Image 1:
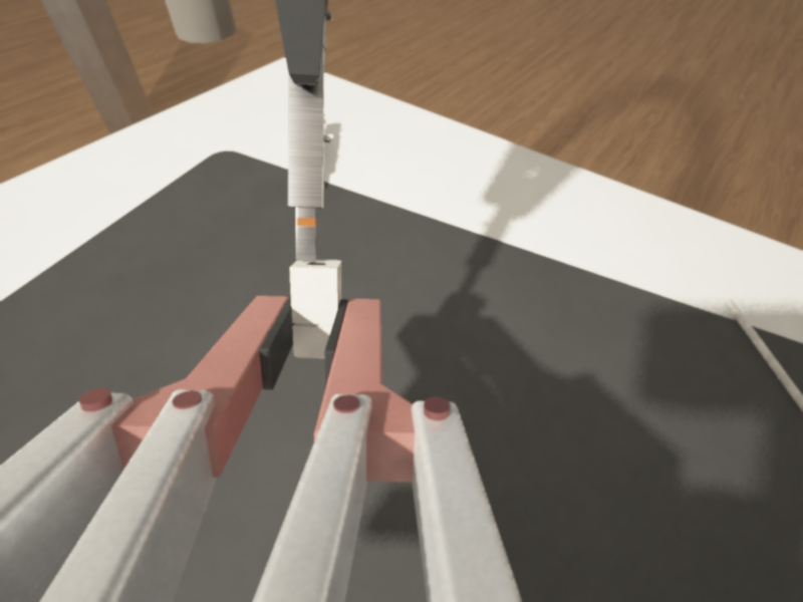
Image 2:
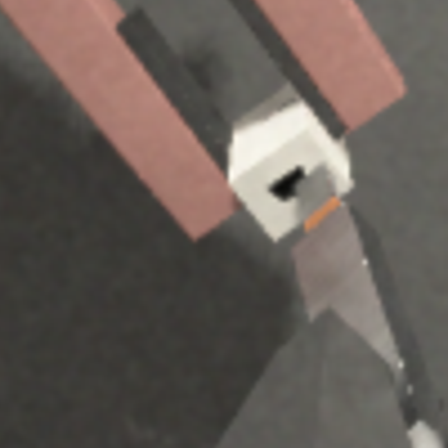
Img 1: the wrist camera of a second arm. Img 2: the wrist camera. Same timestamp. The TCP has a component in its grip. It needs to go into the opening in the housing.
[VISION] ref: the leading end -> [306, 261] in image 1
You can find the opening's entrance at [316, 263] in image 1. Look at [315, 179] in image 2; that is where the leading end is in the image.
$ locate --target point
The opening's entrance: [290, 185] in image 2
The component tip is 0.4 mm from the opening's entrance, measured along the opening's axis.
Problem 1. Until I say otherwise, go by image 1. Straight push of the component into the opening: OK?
Not yet. Swing the component's rear end 12° toward the viewer, pivoting on its leading end. Turn it 7° clockwise, as seen from its rear end. Shift the component 2.7 mm to the right and 1.6 mm toward the viewer. Then guide it straight in.
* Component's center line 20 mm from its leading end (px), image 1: [306, 183]
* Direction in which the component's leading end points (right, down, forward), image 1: [-0.03, 0.99, 0.10]
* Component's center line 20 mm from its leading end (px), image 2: [342, 267]
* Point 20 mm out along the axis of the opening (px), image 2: [291, 247]
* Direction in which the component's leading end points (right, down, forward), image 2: [-0.17, -0.47, 0.87]
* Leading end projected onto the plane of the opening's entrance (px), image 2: [315, 178]
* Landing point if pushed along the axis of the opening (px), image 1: [306, 262]
